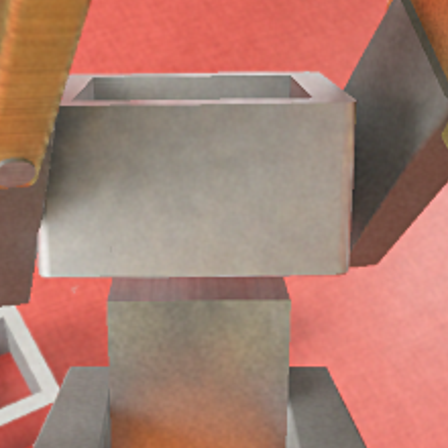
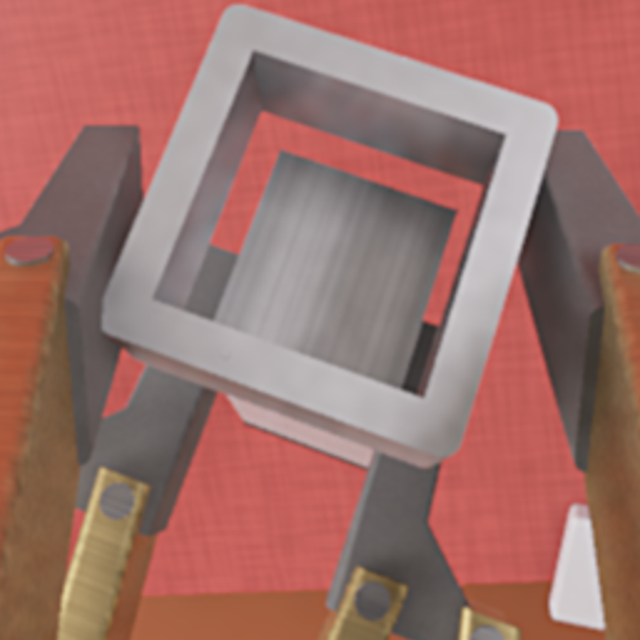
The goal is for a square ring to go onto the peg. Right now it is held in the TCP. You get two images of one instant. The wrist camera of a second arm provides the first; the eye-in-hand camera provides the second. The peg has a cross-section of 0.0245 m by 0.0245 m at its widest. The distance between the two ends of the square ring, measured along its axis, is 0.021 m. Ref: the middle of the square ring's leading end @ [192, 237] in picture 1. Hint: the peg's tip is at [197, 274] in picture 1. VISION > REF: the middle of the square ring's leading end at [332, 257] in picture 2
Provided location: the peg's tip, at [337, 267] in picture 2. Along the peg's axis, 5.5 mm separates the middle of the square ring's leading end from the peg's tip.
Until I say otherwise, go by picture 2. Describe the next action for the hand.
It's lined up and straight, so push it straight on.

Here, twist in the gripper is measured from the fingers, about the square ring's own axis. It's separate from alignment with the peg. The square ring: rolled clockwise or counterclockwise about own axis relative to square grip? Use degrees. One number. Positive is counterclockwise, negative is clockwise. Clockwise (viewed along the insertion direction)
-19

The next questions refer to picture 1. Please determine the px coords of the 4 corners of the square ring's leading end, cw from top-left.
[72, 208], [313, 206], [351, 276], [36, 279]

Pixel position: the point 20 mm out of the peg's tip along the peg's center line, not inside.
[197, 135]

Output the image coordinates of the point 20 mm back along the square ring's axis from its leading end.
[191, 95]

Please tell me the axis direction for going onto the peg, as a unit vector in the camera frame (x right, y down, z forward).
[0.01, 0.95, 0.33]

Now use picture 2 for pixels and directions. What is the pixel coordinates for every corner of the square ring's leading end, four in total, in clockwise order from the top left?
[240, 67], [529, 164], [436, 472], [122, 355]

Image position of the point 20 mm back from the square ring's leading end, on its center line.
[333, 217]

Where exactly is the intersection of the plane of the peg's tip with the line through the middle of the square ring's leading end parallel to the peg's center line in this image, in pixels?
[331, 266]

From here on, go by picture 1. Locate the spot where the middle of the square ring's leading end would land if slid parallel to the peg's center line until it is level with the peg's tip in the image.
[193, 274]
